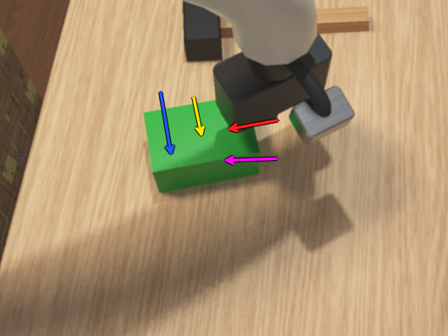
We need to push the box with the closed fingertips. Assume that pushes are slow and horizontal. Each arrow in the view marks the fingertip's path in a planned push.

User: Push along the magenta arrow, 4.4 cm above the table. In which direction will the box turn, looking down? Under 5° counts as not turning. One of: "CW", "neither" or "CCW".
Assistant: CW
